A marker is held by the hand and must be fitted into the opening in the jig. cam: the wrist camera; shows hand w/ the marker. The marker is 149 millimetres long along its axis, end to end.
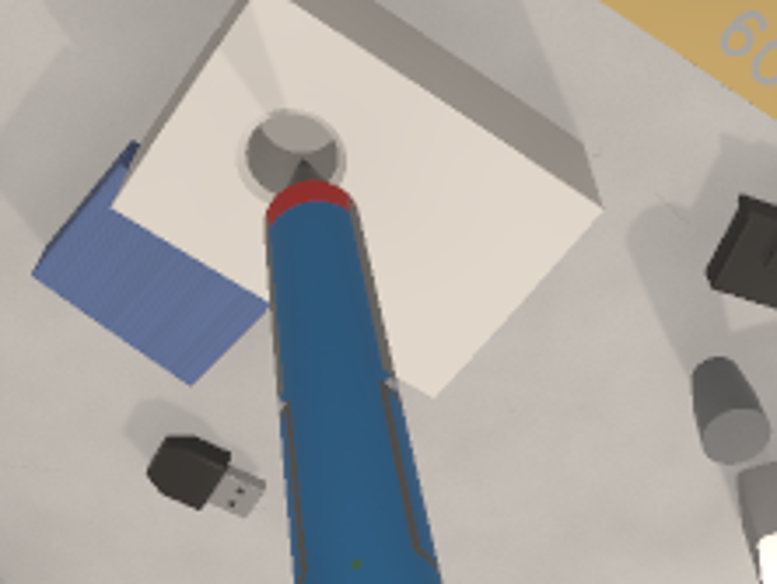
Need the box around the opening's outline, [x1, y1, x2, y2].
[244, 117, 337, 201]

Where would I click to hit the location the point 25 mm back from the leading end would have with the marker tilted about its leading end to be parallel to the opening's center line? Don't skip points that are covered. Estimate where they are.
(292, 225)

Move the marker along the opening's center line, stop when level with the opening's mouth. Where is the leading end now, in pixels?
(303, 160)

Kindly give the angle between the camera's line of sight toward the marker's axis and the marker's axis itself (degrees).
26

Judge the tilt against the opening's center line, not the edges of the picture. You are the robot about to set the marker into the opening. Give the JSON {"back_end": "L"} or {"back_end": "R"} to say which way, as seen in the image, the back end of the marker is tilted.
{"back_end": "R"}

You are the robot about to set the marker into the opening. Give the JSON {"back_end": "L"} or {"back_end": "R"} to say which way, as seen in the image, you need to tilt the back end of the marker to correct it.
{"back_end": "L"}

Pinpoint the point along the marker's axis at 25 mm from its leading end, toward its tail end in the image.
(312, 225)

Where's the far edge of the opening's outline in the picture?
(283, 200)

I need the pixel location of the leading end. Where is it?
(303, 163)

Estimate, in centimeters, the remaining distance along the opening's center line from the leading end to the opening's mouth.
0.1 cm

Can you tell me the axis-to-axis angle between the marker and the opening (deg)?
8
